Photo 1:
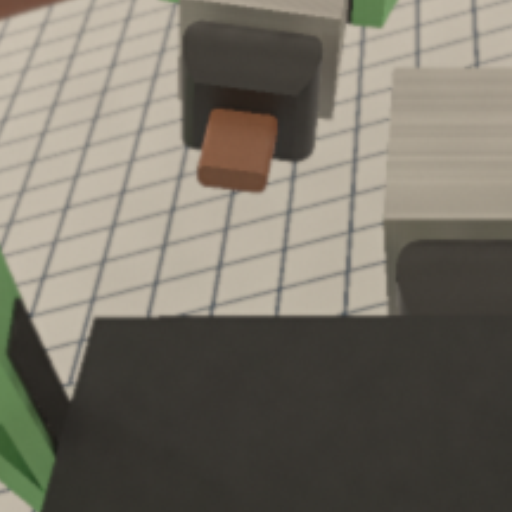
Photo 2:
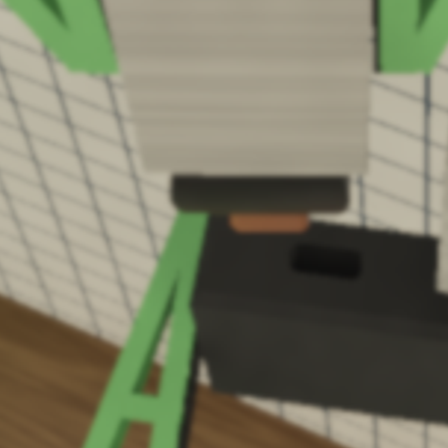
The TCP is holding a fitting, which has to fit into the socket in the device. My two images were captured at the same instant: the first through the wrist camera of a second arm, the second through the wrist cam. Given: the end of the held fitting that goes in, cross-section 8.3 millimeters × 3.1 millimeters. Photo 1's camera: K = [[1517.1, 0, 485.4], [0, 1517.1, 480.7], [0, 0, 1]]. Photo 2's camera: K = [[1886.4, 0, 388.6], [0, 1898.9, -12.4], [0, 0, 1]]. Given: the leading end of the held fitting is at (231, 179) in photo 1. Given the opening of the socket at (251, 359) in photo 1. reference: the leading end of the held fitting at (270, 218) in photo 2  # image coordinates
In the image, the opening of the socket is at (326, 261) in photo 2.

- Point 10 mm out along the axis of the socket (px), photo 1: (259, 302)

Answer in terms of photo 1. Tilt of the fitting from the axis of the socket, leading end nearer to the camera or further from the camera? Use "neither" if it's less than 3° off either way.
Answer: neither

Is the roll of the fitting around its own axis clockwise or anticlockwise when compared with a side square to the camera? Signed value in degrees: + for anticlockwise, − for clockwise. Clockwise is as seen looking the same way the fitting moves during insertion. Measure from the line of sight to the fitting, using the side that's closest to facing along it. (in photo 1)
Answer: -9

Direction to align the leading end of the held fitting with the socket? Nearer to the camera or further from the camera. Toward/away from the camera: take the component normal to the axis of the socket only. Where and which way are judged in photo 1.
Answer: Further

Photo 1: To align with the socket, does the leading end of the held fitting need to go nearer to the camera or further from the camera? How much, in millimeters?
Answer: Further, 4.7 mm
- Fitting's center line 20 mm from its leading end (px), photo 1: (251, 92)
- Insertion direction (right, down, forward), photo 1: [0.01, 0.71, -0.71]
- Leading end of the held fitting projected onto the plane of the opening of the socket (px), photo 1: (205, 317)
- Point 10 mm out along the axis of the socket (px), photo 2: (323, 229)
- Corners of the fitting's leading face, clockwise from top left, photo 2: (234, 205), (308, 205), (307, 231), (233, 231)

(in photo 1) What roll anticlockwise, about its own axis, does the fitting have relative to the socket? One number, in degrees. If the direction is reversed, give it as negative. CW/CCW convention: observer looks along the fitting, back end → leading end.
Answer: 8

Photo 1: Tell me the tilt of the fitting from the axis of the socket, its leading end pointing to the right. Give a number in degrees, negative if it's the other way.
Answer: -1
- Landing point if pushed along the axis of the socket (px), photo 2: (282, 302)
